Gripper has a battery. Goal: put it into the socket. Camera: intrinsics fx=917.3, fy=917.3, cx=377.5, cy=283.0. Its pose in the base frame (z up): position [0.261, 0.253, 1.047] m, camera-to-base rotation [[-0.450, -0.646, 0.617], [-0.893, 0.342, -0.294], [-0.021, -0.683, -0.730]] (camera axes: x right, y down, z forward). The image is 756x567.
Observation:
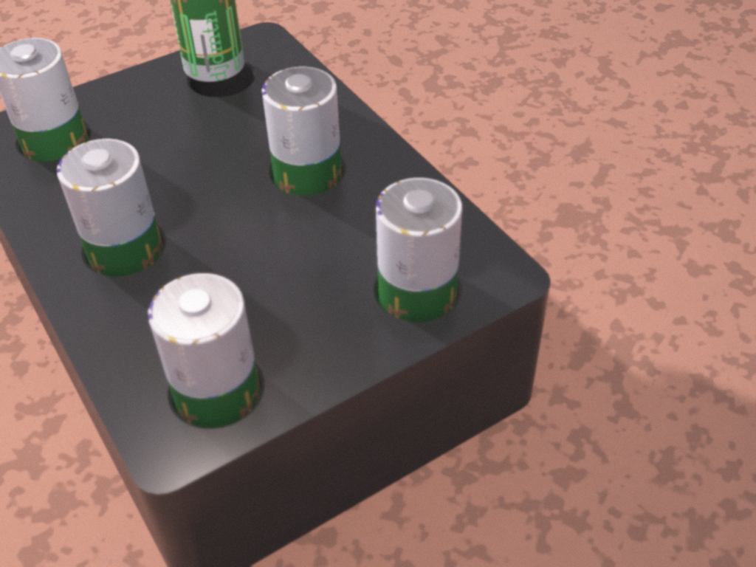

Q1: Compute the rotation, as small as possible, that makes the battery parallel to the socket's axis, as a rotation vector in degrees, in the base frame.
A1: [0, 0, 0]
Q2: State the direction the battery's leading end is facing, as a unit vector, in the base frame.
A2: [-0.01, 0.01, -1.00]
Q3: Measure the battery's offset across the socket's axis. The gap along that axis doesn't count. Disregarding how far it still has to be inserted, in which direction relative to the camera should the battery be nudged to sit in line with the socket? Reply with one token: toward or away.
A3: toward
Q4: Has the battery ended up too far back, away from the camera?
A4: Yes
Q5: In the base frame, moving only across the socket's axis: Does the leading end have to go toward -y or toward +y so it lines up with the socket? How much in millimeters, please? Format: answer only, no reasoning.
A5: 0.5 mm -y
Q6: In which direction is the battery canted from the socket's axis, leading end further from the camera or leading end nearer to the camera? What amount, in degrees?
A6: 0.5 deg nearer
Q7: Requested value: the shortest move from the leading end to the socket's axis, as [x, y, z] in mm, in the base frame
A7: [-2.8, -0.5, 0.0]
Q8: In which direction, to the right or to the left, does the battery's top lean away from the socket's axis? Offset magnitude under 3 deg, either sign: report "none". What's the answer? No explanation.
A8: none
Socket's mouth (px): [221, 76]
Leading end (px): [214, 65]
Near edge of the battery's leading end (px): [217, 82]
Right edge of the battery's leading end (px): [244, 61]
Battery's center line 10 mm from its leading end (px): [207, 27]
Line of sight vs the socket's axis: 56.5 deg
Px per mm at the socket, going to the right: 4.3
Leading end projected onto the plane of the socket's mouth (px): [215, 71]
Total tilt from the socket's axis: 0.6 deg
